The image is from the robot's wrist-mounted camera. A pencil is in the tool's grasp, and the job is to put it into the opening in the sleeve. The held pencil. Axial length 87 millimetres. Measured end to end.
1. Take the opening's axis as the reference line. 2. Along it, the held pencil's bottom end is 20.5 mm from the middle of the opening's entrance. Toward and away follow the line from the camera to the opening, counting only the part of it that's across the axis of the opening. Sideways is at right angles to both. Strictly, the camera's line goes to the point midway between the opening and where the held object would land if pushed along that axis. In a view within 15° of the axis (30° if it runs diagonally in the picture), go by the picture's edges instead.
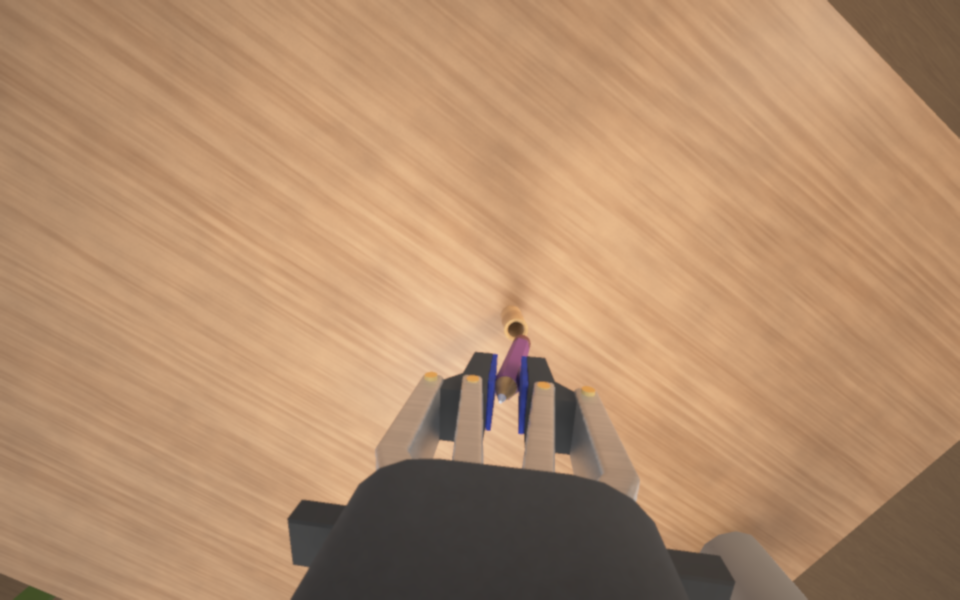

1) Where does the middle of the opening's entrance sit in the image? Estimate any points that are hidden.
(516, 330)
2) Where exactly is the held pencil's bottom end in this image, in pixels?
(522, 342)
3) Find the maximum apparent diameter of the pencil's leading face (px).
15 px
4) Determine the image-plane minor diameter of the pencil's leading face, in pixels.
14 px
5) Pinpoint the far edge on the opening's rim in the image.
(518, 337)
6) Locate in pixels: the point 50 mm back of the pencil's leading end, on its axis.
(512, 369)
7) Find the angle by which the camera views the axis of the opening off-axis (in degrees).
20°
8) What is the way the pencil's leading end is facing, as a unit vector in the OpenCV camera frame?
[0.21, -0.13, 0.97]
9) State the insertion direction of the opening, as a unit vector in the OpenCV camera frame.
[-0.02, -0.24, 0.97]
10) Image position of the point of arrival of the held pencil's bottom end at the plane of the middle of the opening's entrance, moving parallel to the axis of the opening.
(517, 331)
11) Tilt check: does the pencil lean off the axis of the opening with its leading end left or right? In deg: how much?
right, 10°
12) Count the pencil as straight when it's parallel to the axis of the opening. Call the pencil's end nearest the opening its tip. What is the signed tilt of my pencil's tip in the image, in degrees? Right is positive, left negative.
10°
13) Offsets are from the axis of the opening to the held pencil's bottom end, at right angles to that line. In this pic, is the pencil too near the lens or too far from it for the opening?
Too far
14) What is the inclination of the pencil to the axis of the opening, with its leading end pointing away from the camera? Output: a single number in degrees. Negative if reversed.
+11
